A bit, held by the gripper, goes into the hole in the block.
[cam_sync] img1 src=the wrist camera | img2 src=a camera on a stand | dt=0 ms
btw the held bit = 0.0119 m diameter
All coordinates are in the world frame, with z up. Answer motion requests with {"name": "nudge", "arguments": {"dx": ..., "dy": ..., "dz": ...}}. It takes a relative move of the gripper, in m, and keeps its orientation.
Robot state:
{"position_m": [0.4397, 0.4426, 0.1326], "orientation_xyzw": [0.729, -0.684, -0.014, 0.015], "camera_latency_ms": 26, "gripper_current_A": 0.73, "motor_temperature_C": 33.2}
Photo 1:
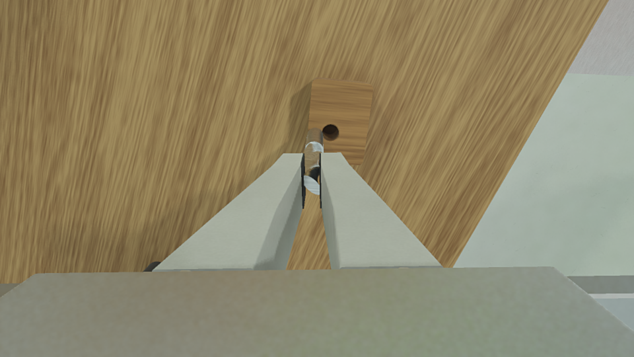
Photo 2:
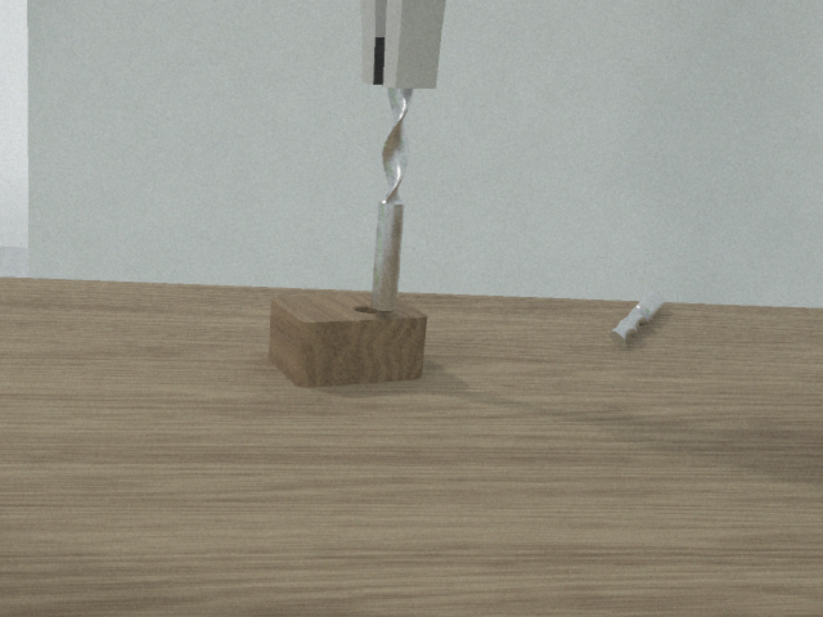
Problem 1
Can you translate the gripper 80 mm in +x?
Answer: {"name": "nudge", "arguments": {"dx": 0.0800, "dy": 0.0000, "dz": 0.0000}}
